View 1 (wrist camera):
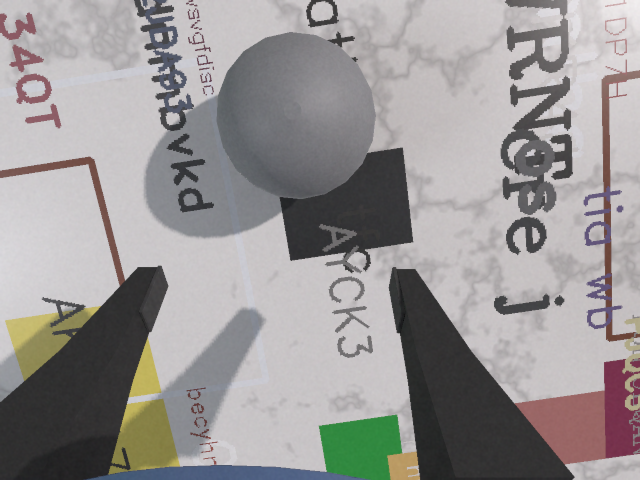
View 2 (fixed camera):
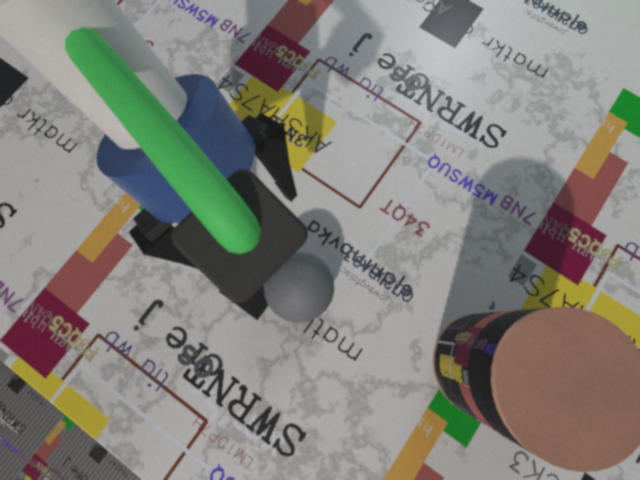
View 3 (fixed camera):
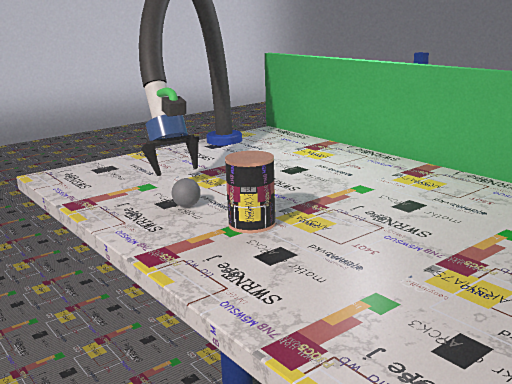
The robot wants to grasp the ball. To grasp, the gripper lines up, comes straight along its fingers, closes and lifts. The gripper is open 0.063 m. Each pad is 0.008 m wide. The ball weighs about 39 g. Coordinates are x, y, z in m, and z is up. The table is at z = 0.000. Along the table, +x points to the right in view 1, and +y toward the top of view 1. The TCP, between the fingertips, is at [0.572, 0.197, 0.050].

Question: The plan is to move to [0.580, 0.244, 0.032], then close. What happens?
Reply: It's held firmly, and lifts cleanly.
